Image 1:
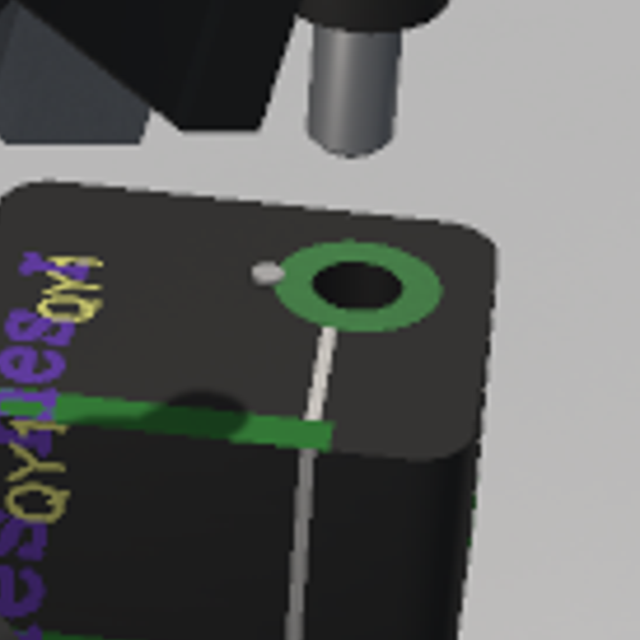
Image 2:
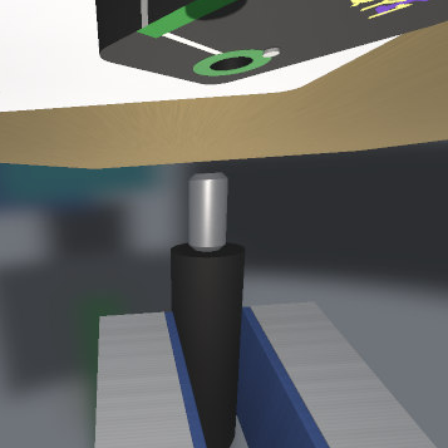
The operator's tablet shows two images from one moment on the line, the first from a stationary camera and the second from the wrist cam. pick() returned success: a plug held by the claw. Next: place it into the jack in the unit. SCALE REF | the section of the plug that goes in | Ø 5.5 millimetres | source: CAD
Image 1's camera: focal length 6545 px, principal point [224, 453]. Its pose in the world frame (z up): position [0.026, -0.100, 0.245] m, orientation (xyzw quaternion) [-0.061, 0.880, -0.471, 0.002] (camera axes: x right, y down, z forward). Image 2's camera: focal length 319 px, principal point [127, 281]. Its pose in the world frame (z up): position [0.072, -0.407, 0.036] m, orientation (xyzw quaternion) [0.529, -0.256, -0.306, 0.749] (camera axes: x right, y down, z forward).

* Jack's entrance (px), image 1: [357, 286]
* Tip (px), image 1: [349, 141]
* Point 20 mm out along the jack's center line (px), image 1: [378, 16]
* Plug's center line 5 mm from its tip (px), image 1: [354, 72]
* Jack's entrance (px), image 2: [231, 63]
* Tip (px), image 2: [208, 173]
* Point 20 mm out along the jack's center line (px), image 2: [226, 205]
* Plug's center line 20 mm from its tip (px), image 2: [205, 302]
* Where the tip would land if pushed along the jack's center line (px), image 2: [210, 52]
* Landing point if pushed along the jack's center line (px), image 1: [334, 340]
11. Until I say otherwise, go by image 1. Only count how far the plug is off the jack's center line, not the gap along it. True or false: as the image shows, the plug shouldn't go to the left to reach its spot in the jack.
True
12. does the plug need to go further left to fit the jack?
no
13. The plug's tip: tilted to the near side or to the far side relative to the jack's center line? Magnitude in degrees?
0.0 degrees
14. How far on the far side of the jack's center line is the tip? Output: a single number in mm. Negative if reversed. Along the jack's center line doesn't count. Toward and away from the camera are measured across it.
-6.6
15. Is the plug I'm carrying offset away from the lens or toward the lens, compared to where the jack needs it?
It's offset toward the lens.
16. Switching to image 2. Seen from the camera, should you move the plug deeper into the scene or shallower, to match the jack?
Deeper
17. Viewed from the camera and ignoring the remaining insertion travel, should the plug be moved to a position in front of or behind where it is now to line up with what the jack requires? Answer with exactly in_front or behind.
behind
